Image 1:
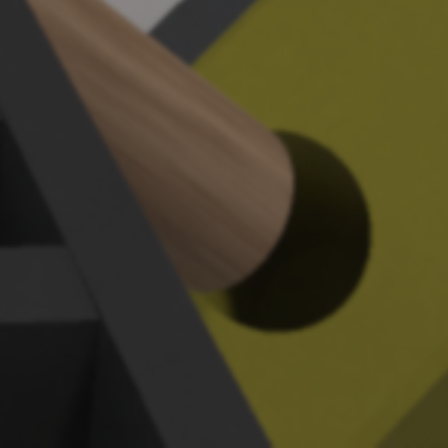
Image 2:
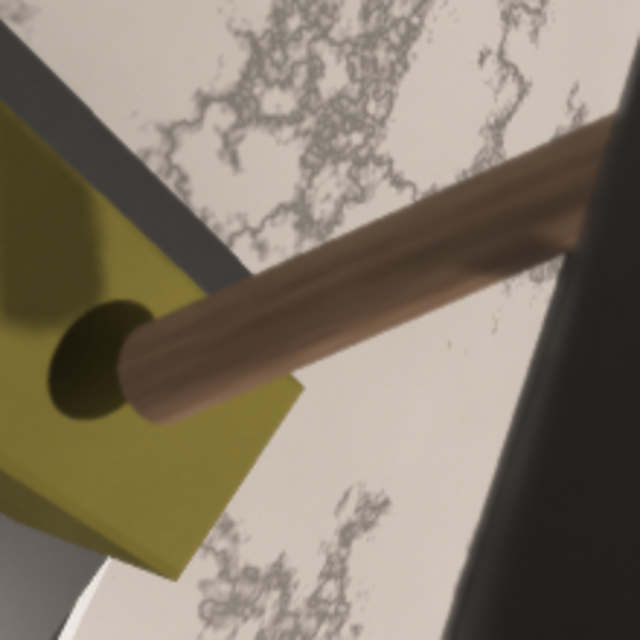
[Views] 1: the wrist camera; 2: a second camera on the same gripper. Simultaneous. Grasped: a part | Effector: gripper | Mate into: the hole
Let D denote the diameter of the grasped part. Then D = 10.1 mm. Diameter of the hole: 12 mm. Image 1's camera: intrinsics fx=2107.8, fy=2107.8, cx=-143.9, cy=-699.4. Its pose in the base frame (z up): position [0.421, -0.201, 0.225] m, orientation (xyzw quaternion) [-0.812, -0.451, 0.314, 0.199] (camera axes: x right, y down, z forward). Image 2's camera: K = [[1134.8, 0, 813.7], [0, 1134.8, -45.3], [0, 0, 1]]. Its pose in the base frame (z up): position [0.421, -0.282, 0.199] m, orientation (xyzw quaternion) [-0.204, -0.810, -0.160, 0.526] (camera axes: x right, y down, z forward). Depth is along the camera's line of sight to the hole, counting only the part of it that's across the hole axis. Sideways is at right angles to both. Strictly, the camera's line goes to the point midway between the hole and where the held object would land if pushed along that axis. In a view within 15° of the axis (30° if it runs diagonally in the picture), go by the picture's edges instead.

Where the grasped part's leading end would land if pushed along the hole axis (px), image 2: [91, 353]
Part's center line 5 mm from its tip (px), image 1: [167, 163]
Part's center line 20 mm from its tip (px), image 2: [331, 297]
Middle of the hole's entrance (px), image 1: [273, 228]
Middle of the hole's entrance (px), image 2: [106, 359]
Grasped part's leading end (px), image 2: [161, 372]
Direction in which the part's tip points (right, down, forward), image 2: [-0.90, 0.41, 0.15]
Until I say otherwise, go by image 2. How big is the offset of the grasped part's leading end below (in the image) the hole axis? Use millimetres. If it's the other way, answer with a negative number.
0
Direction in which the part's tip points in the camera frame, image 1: [0.69, 0.63, 0.35]
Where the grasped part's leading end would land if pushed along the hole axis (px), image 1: [256, 254]
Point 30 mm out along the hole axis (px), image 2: [323, 419]
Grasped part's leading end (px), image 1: [222, 205]
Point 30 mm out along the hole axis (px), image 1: [164, 61]
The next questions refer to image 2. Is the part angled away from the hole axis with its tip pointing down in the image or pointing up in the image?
Down
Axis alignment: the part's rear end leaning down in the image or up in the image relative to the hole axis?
Up
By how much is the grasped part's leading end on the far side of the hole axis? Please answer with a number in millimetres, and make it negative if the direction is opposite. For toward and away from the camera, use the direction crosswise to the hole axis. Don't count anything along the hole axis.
-2
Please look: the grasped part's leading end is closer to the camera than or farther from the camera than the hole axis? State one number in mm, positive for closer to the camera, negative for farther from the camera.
2
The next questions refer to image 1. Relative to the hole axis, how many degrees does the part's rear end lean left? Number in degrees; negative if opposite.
25.6
